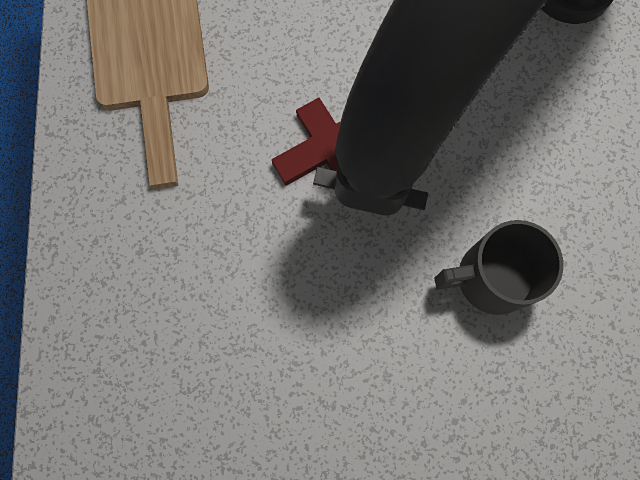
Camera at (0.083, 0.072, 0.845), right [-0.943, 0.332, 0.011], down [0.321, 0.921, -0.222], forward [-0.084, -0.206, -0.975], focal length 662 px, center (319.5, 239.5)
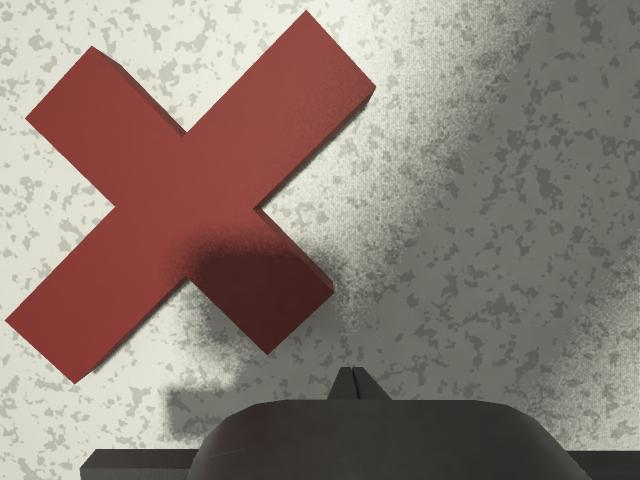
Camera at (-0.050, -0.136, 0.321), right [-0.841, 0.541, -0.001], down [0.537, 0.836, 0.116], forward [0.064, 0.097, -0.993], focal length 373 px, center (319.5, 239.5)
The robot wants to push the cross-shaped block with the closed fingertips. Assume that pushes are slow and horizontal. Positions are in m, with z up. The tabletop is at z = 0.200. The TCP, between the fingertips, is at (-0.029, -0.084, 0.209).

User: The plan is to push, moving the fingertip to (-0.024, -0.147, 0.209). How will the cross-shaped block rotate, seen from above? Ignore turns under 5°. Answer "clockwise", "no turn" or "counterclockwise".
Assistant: counterclockwise
